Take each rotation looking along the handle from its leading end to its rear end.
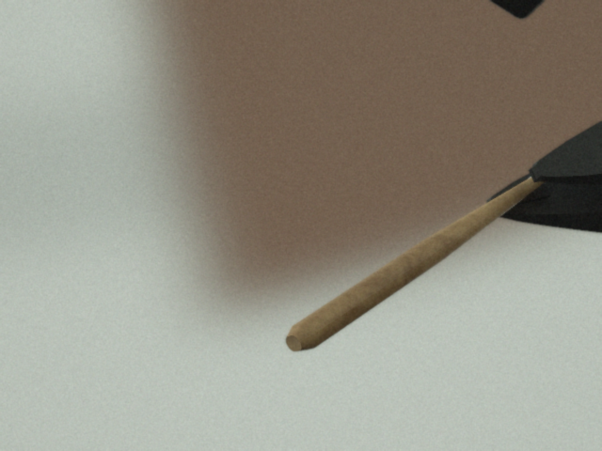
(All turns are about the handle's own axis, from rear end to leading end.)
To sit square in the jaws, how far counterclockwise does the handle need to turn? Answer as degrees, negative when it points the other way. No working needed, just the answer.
12
